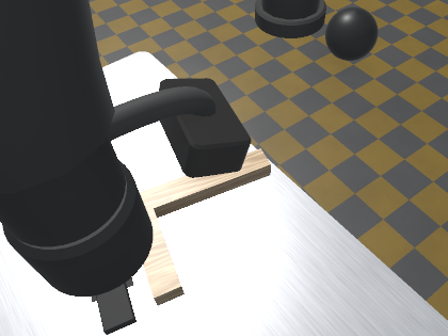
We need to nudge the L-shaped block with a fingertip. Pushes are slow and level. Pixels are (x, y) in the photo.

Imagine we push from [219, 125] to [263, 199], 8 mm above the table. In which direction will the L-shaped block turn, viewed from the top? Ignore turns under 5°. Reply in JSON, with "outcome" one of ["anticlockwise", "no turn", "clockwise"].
{"outcome": "clockwise"}
